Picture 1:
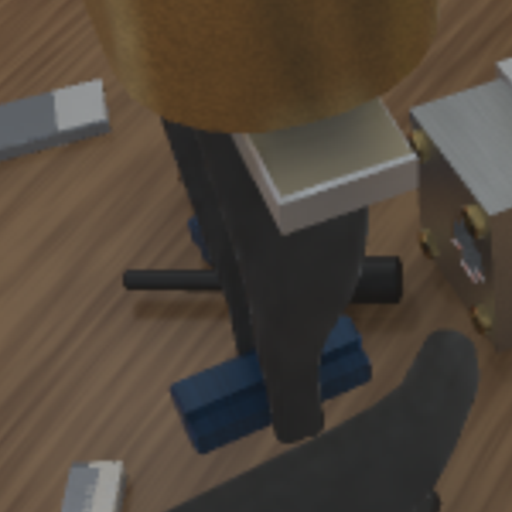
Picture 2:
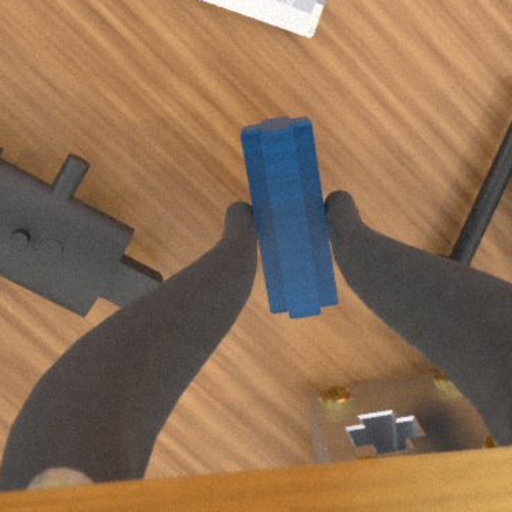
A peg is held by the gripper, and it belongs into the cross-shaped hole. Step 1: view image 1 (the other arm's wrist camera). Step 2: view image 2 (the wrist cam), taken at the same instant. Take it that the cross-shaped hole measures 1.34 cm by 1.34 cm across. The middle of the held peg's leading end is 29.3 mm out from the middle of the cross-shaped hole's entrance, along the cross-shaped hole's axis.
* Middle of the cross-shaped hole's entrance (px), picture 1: (466, 247)
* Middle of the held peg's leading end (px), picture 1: (357, 345)
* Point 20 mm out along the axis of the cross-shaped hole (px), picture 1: (374, 282)
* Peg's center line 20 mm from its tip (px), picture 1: (260, 387)
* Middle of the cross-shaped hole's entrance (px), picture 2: (384, 431)
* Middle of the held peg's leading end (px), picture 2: (304, 304)
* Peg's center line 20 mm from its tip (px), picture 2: (288, 205)
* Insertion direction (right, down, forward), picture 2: [0.13, 0.97, 0.22]
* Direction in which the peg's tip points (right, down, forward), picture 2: [0.17, 0.96, 0.22]
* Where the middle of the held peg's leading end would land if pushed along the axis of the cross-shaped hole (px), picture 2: (319, 440)
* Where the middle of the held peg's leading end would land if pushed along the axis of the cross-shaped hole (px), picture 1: (496, 291)
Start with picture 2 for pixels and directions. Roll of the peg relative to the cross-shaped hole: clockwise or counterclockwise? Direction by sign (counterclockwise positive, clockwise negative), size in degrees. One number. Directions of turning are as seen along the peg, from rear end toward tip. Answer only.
-8
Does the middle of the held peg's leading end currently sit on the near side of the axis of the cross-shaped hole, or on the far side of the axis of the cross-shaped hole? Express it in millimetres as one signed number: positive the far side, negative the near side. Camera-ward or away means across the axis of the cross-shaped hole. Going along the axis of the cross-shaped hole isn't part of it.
-1.9
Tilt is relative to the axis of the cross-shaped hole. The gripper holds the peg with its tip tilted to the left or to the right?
The tip is tilted to the right.
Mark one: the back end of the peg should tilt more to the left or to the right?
right
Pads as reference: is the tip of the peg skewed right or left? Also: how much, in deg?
2 degrees right
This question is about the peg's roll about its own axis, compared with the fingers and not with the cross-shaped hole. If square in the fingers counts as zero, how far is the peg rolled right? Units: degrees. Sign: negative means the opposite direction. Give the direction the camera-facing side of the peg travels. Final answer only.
0
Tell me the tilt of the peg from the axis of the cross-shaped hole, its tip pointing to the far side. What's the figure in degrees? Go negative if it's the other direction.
0
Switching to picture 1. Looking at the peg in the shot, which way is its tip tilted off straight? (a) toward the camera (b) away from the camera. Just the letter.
b
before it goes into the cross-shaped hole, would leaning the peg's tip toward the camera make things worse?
no
